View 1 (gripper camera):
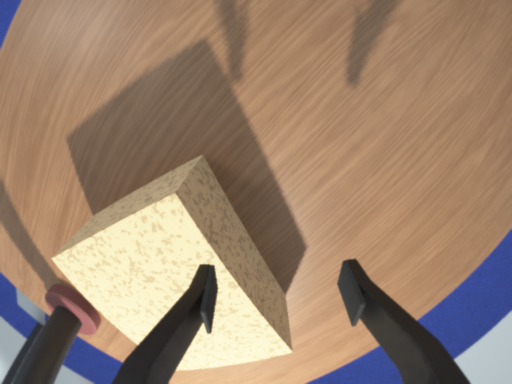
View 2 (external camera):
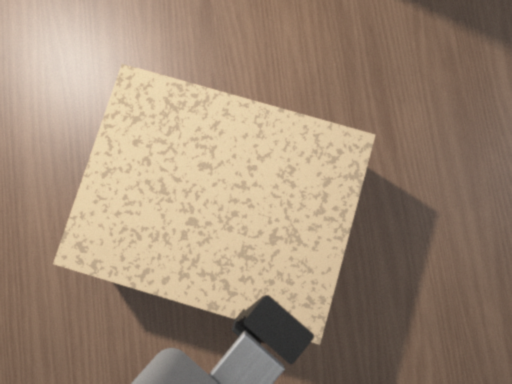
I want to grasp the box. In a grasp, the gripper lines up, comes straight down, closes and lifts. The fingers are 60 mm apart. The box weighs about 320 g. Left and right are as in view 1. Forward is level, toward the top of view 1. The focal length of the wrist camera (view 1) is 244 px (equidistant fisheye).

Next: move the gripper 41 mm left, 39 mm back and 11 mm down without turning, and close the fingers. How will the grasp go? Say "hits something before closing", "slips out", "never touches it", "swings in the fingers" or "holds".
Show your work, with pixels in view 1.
Open fingertips: (163, 303) and (257, 307)
Their height above the table: 68 mm
Way in: clear.
Between the pads: nothing. They close 3 mm short of it.
Answer: never touches it

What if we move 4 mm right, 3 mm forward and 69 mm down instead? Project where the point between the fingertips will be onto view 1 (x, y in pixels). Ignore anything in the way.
(277, 205)

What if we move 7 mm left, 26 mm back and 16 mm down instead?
(262, 289)

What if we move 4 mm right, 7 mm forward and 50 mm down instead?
(280, 212)

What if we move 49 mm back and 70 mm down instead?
(269, 260)

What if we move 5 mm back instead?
(278, 283)
